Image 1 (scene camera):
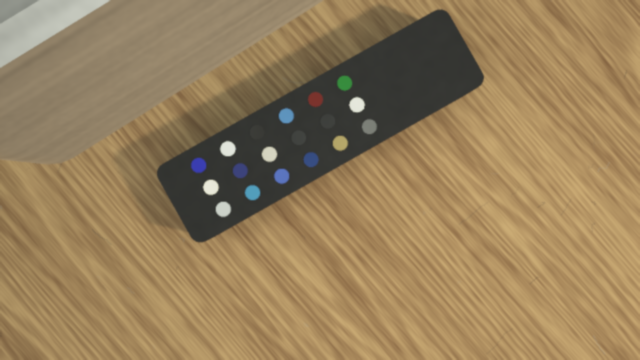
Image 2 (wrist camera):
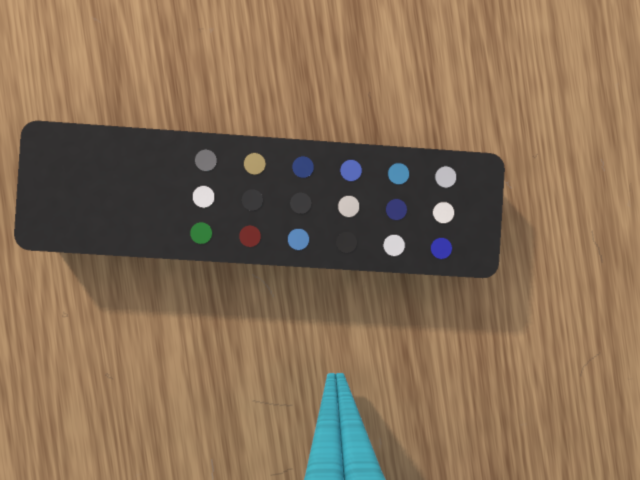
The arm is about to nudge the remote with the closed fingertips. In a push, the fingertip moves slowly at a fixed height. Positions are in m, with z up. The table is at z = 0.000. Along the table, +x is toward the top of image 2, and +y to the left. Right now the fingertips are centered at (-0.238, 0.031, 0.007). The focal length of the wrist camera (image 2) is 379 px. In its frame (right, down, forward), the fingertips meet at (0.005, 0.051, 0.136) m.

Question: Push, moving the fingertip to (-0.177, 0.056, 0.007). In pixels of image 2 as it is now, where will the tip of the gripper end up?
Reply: (267, 212)

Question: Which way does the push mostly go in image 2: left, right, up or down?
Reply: up

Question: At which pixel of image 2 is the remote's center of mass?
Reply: (267, 203)

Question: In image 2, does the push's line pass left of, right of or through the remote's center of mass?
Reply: Through it

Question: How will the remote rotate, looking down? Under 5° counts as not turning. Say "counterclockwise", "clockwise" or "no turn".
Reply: no turn
